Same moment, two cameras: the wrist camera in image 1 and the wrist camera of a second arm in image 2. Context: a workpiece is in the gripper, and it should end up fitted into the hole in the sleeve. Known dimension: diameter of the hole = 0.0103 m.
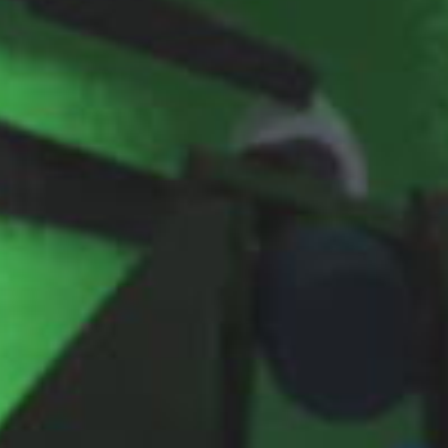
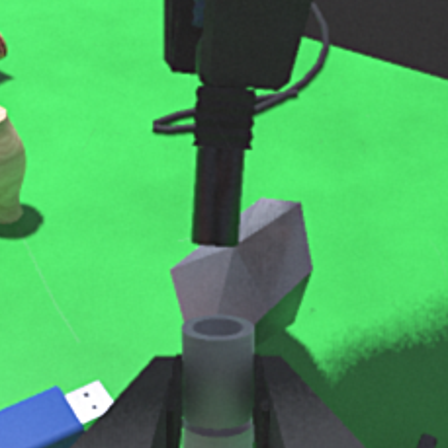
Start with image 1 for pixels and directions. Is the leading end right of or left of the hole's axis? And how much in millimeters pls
left, 5 mm
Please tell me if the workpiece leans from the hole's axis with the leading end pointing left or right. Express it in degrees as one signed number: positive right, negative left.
-7
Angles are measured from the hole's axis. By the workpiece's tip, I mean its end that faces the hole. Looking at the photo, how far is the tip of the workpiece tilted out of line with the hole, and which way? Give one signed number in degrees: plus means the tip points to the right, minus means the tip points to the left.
-7°
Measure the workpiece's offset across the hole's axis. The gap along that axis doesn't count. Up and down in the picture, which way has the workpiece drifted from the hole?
Up
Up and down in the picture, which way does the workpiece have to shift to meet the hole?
Down
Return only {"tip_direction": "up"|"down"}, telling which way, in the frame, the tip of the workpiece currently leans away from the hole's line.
{"tip_direction": "up"}
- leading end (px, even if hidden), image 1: [264, 183]
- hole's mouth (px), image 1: [301, 181]
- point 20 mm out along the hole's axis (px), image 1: [309, 208]
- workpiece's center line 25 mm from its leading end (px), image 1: [302, 254]
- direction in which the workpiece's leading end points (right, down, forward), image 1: [-0.18, -0.17, 0.97]
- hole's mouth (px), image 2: [217, 327]
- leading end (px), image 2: [214, 244]
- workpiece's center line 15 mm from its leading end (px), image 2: [219, 164]
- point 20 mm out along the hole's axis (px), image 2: [217, 230]
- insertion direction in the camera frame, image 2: [0.00, 0.95, 0.30]
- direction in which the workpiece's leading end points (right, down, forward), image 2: [-0.07, 0.99, 0.15]
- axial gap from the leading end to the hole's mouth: 19 mm
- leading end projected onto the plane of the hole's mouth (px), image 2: [214, 336]
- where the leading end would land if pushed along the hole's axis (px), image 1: [260, 160]
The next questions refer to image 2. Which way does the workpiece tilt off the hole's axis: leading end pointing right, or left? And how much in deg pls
left, 4°
